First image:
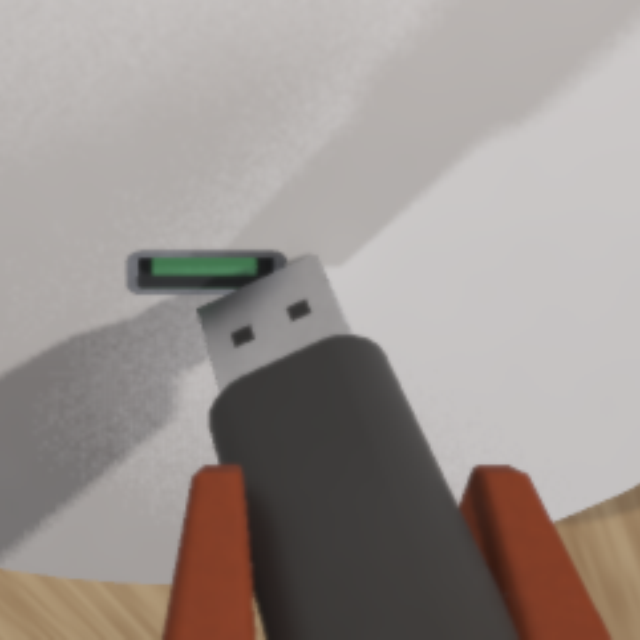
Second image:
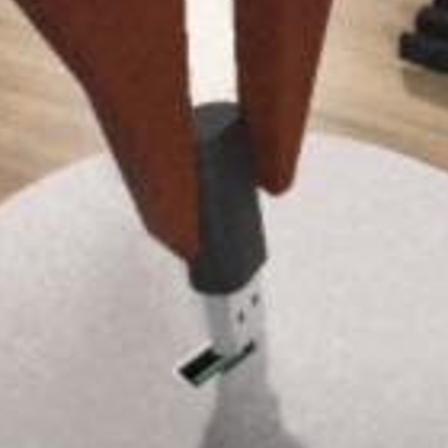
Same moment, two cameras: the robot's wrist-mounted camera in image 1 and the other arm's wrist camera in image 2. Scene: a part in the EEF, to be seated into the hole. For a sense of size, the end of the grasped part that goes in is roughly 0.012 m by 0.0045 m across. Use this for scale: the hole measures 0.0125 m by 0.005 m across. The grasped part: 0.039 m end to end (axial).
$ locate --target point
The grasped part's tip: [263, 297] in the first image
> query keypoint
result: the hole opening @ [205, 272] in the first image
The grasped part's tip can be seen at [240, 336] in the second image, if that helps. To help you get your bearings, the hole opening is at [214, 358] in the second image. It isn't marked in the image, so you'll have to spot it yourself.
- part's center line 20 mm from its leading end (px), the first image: [329, 476]
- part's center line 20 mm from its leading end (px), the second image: [222, 229]
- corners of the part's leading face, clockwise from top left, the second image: [243, 316], [267, 319], [237, 358], [212, 354]
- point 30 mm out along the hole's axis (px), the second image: [206, 230]
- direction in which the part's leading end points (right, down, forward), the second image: [0.15, 0.91, 0.39]
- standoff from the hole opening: 2.0 mm
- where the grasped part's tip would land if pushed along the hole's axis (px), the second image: [240, 344]
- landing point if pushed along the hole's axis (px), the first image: [261, 278]

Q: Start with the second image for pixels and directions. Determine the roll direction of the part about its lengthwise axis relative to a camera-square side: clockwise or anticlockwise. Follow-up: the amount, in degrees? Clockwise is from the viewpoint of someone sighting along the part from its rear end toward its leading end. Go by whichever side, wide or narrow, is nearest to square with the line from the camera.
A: 30° clockwise

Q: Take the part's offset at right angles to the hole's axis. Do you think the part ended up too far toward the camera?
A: No

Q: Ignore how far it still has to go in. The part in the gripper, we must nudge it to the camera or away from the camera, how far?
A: To the camera, 2.8 mm.

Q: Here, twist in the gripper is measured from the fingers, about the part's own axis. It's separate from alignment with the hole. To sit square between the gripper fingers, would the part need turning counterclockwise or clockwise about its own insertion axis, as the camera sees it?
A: Clockwise

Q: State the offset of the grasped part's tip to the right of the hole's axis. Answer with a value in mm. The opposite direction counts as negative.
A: 4.5

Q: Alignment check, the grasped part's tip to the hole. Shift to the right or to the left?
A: left

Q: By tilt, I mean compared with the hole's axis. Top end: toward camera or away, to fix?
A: toward

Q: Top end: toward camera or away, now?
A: away

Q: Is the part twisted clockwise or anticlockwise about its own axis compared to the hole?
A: anticlockwise

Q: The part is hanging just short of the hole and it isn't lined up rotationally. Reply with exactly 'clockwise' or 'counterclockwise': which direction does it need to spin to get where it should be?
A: clockwise

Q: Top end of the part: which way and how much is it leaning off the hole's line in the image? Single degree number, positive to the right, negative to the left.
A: -6°
